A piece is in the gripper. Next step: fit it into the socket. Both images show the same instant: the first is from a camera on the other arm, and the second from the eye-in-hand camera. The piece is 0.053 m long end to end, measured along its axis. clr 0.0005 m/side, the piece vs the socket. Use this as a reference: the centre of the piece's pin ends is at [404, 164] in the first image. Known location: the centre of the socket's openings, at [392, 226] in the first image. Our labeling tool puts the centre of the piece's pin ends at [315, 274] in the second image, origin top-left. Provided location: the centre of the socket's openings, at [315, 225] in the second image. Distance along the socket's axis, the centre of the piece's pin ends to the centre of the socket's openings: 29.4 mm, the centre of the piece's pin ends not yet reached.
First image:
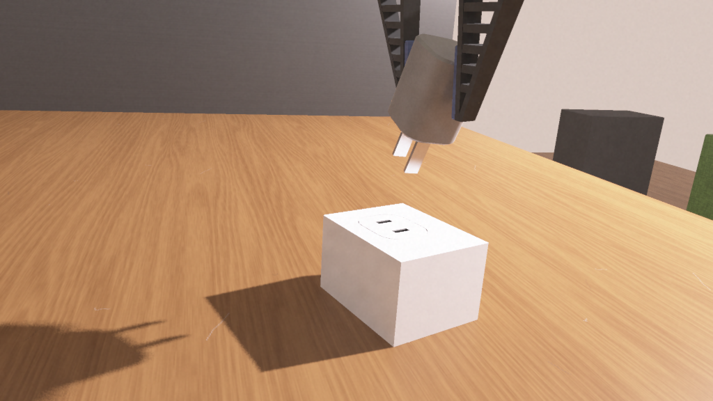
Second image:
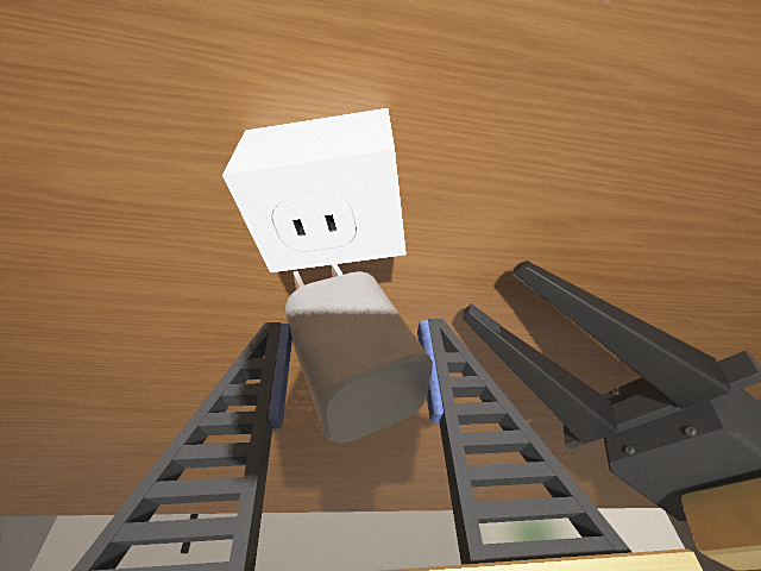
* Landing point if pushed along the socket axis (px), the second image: [321, 221]
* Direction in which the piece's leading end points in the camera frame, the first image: [-0.30, 0.78, 0.55]
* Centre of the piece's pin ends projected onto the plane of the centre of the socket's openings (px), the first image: [398, 227]

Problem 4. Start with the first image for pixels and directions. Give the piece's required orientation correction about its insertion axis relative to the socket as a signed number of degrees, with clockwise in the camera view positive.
-10°

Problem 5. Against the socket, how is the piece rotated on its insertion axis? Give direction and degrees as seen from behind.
Clockwise 10°
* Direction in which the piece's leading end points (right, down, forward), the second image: [-0.41, -0.58, 0.70]
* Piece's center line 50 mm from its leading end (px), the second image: [376, 393]
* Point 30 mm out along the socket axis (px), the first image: [397, 161]
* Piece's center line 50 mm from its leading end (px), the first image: [449, 57]
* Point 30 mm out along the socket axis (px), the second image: [307, 279]

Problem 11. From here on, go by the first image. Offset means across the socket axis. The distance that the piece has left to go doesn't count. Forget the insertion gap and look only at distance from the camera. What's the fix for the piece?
Move it away from the camera.

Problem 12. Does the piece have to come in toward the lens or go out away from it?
out

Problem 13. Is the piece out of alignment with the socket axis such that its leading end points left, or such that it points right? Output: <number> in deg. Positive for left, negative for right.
16

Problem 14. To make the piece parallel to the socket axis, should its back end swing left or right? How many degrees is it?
Left, 16°

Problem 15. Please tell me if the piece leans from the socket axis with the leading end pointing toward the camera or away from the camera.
Away

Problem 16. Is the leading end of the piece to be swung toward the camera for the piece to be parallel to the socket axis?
Yes
